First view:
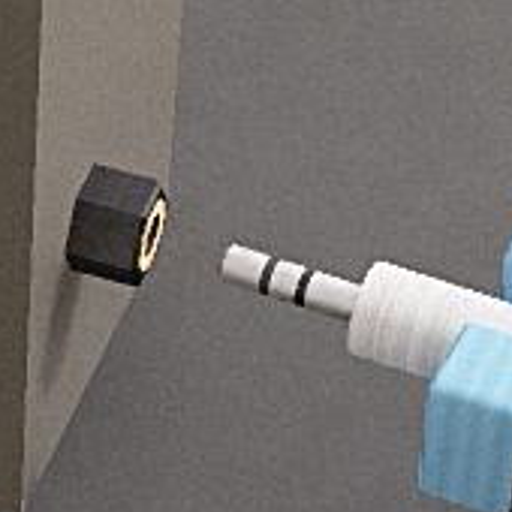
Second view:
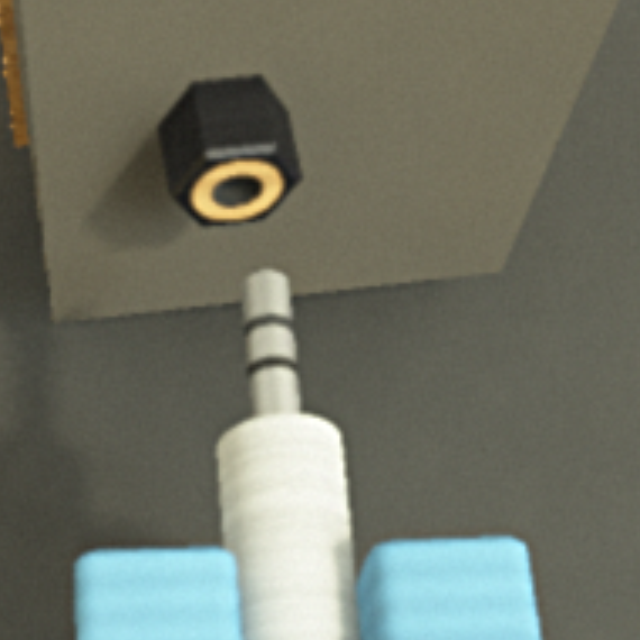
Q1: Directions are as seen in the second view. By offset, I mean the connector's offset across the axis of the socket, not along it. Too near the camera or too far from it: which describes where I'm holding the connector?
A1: Too far from it.
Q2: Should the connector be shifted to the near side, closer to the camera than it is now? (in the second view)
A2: Yes
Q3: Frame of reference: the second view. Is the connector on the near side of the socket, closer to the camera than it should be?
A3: No
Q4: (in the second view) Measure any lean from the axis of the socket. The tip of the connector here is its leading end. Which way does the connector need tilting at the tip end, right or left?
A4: Left
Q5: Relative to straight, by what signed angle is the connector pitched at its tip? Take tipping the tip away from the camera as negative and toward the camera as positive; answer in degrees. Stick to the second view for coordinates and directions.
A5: -2°
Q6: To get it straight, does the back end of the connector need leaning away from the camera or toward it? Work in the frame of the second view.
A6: Away from the camera
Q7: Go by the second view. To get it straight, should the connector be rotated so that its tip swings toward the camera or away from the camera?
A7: Toward the camera
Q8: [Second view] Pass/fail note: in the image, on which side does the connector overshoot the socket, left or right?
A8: Right
